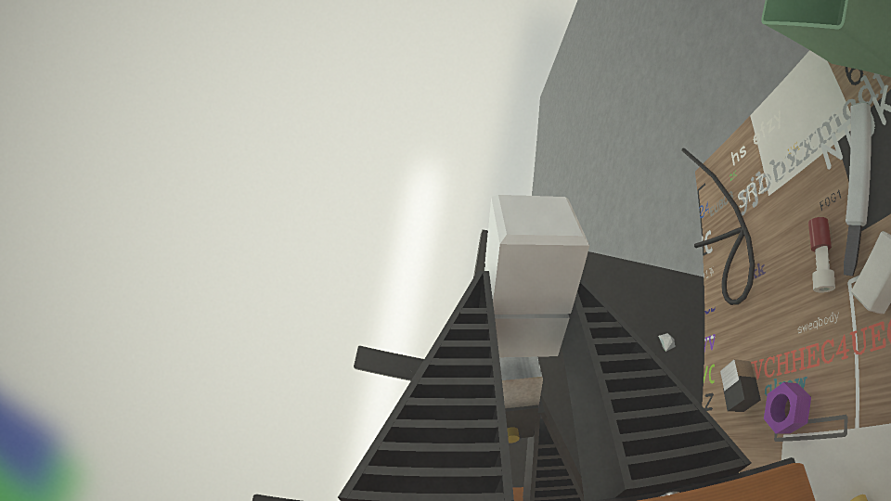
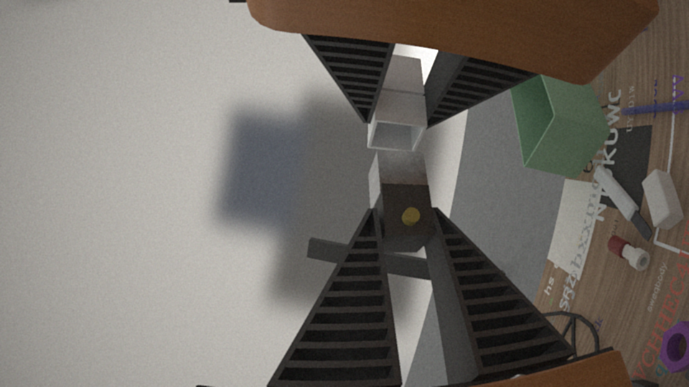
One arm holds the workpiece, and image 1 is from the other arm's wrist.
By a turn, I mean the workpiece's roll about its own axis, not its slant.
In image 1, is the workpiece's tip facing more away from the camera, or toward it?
toward
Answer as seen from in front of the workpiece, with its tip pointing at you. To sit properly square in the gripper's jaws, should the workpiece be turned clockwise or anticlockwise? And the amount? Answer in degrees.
clockwise, 5 deg
